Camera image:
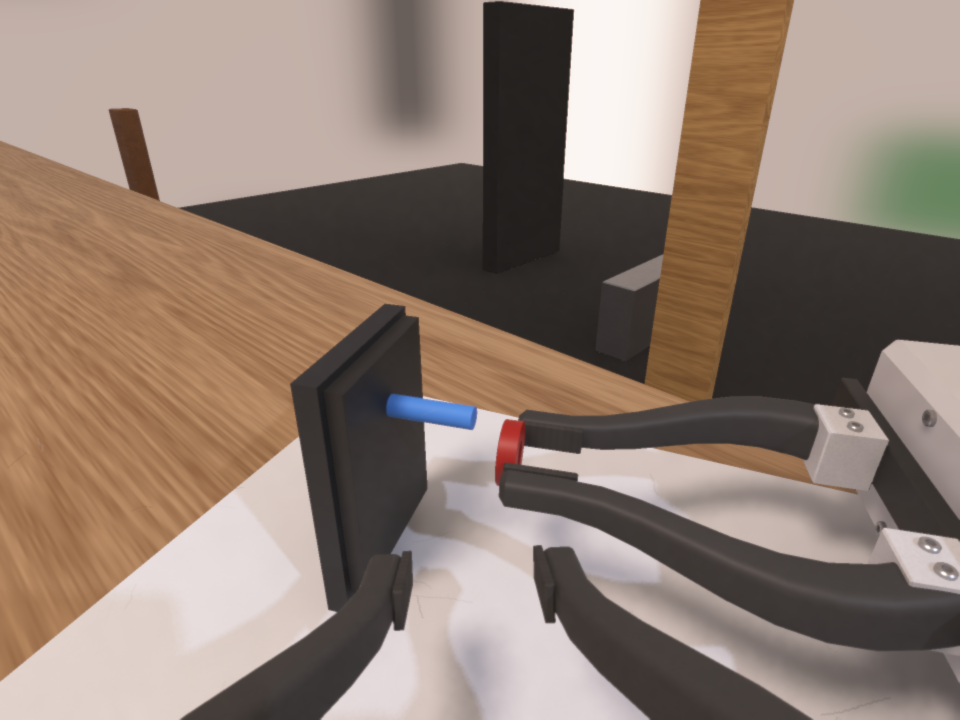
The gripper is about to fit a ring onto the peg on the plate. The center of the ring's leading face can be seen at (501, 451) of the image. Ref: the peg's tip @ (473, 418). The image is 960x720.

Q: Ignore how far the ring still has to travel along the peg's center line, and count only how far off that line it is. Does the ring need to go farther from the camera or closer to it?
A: Closer to the camera, by 10.3 mm.
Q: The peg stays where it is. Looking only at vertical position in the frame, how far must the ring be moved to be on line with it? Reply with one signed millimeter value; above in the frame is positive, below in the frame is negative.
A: +8.7 mm
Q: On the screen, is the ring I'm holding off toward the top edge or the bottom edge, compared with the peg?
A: bottom
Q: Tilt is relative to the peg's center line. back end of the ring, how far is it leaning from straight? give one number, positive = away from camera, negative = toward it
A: +4°
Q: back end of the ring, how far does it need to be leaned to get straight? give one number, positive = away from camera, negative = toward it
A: -4°
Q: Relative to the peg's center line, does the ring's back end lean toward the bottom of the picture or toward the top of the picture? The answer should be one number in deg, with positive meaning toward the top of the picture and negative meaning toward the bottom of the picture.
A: 1
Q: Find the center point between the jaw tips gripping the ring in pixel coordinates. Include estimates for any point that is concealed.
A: (510, 452)
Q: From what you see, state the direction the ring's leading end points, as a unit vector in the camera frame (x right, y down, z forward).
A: [-0.98, -0.11, 0.18]
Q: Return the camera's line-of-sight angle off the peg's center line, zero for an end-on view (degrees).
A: 76°
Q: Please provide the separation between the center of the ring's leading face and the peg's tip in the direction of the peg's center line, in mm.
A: 8.0 mm
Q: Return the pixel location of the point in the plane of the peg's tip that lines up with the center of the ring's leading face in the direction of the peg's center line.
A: (477, 447)
